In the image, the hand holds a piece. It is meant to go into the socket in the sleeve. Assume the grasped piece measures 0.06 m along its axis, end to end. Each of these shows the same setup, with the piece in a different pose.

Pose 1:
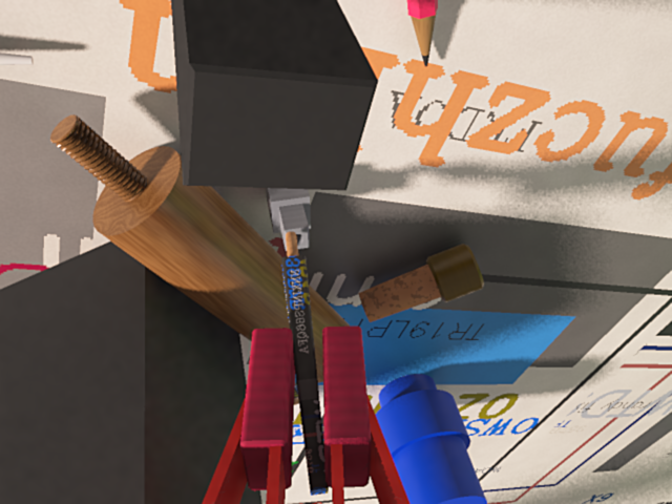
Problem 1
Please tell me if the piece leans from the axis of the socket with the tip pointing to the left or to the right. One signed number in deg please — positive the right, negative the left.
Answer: 6
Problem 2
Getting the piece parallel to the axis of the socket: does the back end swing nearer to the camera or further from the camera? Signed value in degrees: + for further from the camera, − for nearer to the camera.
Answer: -8
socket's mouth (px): [297, 239]

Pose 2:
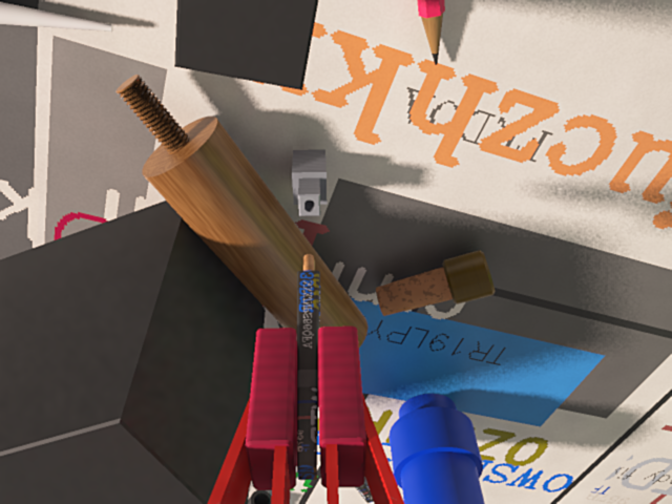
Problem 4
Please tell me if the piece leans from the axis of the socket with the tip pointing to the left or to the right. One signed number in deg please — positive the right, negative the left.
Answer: 0
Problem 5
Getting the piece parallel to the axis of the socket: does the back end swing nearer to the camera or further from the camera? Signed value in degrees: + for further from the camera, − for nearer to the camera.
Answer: 0
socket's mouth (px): [309, 205]

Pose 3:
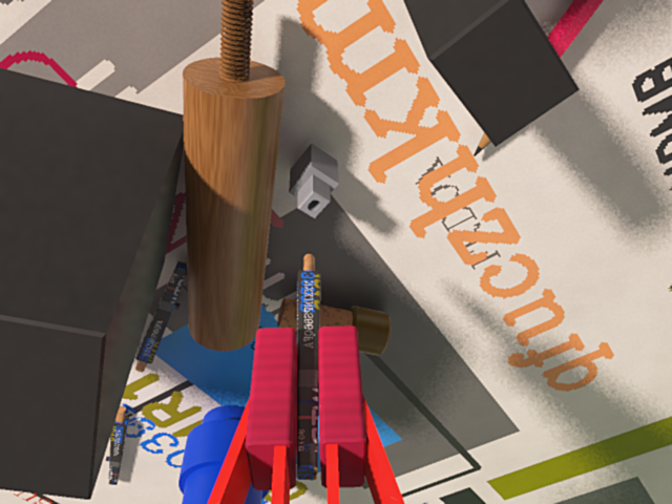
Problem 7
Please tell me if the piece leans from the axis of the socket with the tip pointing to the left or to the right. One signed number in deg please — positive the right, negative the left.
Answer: 0
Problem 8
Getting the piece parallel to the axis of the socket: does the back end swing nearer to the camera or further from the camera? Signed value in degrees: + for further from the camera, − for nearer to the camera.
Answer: 0
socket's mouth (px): [313, 205]

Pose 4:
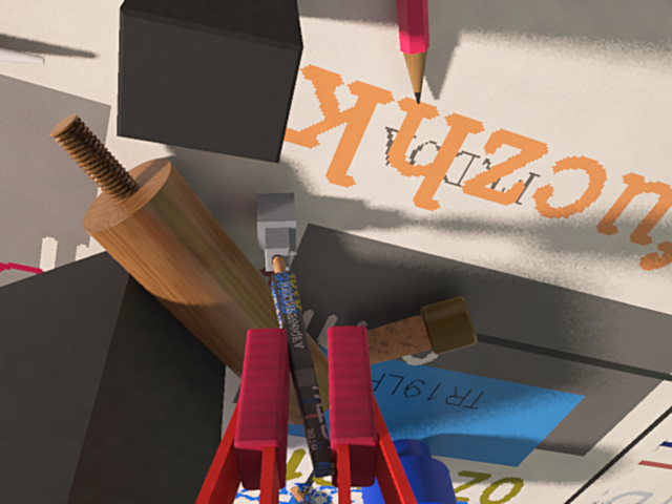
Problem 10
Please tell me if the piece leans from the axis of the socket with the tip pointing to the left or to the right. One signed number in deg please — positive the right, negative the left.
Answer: -7
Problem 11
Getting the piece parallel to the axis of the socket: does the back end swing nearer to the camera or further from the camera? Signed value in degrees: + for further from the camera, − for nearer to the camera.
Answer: 0
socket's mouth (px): [277, 260]

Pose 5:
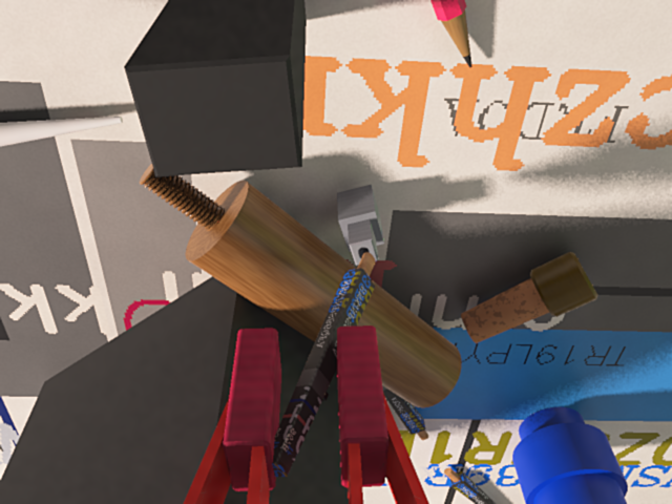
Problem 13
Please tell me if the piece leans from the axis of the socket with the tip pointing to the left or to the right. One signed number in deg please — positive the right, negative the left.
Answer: 21
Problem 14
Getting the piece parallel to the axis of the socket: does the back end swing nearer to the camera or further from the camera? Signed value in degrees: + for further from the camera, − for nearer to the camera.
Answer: -1
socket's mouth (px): [364, 253]

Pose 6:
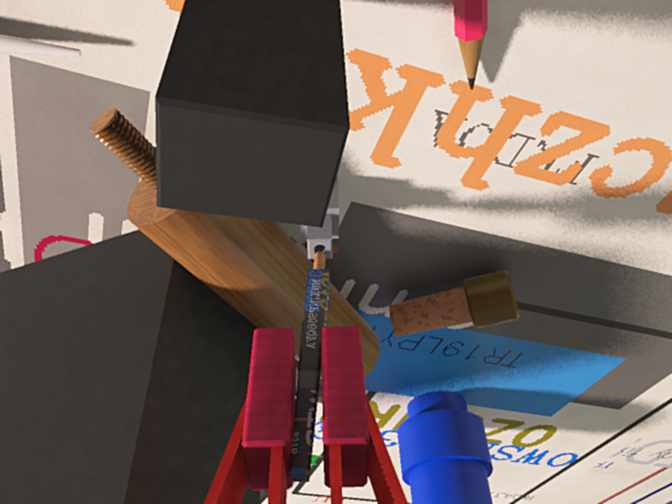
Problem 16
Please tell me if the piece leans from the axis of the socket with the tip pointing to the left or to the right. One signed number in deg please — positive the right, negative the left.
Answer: 4
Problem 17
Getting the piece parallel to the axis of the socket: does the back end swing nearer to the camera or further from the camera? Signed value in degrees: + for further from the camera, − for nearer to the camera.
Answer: 8
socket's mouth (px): [320, 250]

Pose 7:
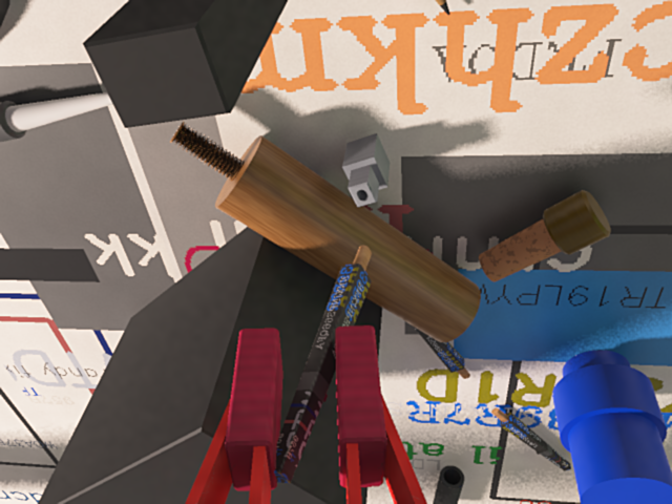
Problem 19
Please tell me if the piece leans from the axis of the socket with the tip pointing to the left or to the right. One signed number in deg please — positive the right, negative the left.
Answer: 10
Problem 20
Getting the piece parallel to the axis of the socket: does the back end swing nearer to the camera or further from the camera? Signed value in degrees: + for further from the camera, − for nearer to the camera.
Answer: -5
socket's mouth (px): [362, 195]

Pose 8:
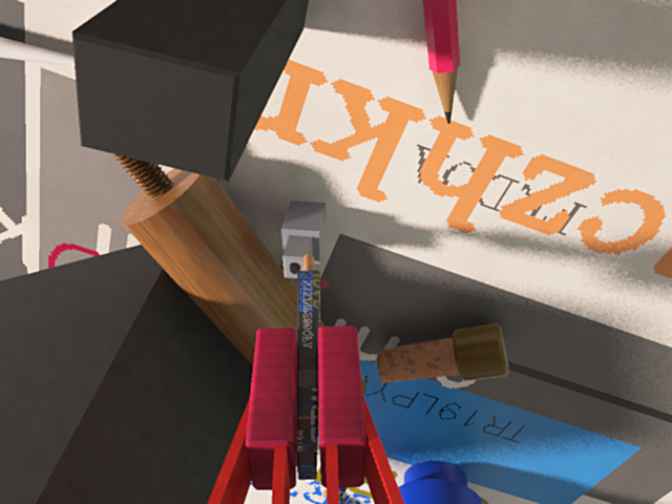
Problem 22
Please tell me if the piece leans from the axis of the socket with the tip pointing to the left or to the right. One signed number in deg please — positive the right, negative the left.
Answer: -8
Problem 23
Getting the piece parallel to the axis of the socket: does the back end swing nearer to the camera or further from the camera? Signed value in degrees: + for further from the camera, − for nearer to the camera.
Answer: 2
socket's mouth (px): [295, 268]
